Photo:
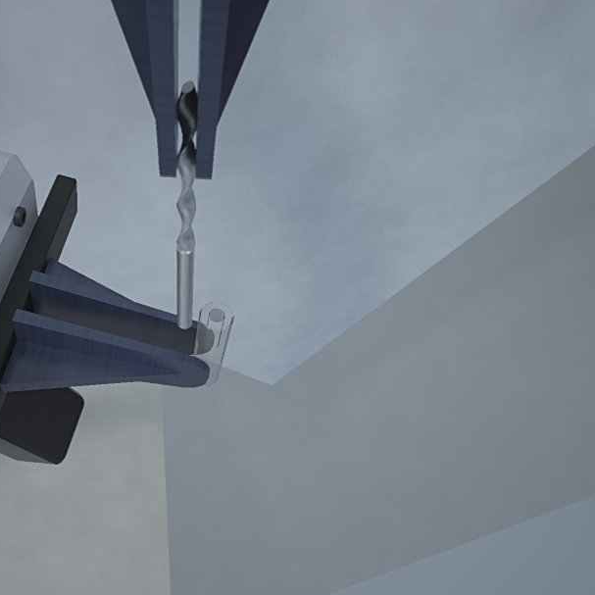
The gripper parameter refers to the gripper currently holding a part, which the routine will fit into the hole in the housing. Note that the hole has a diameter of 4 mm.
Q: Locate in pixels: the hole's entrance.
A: (216, 315)
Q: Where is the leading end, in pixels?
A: (184, 323)
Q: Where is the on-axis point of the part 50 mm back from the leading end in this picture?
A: (187, 126)
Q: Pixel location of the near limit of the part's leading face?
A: (183, 329)
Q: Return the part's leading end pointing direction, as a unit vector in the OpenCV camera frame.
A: [-0.11, 0.57, 0.81]
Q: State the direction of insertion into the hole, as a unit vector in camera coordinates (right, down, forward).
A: [-0.16, 0.50, 0.85]
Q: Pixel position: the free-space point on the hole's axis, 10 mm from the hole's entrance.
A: (221, 291)
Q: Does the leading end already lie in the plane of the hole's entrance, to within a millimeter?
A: Yes
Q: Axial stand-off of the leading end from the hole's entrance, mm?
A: 0.3 mm
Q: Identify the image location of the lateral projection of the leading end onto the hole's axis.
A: (217, 314)
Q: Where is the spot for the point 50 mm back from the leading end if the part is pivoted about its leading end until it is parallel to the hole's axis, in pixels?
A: (201, 145)
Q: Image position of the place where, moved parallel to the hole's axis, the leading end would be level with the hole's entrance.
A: (184, 324)
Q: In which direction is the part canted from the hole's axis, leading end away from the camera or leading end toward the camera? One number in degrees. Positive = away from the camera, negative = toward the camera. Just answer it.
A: -5
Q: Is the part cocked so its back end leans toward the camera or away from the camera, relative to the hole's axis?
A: Away
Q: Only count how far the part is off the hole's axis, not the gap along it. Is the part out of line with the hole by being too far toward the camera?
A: Yes
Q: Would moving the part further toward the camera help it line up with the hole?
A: No
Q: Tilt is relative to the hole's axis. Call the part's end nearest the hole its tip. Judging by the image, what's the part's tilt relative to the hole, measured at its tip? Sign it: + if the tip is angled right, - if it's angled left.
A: 3°
